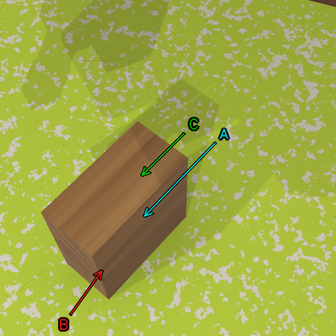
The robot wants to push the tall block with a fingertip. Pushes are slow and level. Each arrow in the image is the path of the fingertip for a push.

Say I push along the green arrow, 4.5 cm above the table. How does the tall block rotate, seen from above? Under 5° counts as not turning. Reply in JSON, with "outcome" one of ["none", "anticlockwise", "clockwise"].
{"outcome": "none"}
